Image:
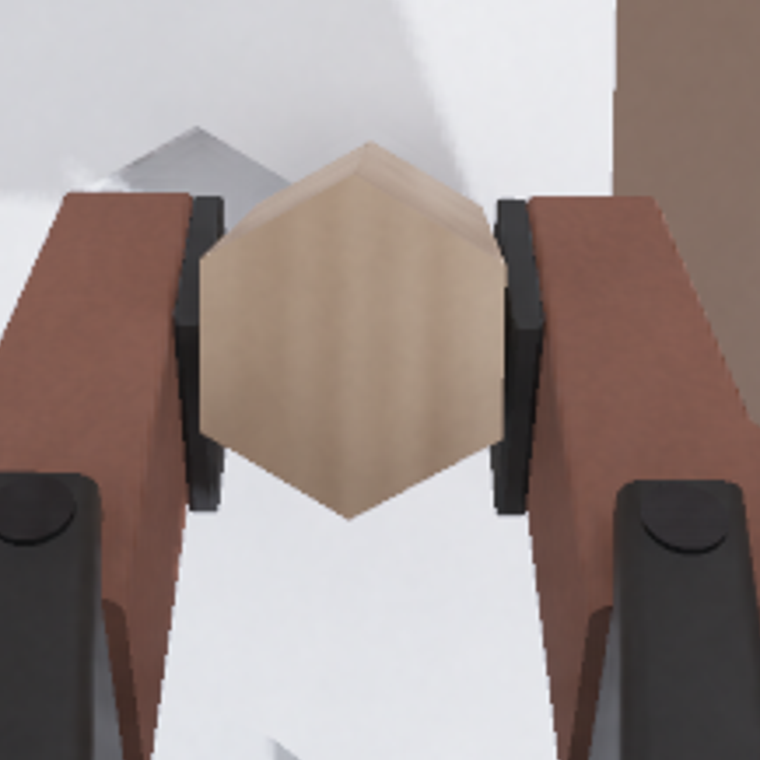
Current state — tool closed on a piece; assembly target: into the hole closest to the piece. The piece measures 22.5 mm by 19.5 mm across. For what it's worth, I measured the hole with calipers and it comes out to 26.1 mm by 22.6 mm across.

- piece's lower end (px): x=369, y=268
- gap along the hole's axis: 2 mm
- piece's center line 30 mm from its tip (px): x=353, y=336
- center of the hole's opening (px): x=196, y=269
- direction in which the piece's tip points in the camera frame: [0.06, -0.07, 1.00]

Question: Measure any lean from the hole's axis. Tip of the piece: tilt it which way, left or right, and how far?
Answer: 4° to the right
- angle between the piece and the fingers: 30°
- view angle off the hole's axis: 16°

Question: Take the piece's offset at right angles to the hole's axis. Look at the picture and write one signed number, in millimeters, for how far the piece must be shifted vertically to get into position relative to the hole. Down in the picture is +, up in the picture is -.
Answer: +1 mm

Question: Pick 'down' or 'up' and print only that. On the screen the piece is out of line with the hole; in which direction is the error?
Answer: up
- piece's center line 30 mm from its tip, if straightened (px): x=320, y=334
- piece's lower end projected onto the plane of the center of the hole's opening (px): x=371, y=265
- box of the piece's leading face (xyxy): [257, 148, 482, 388]
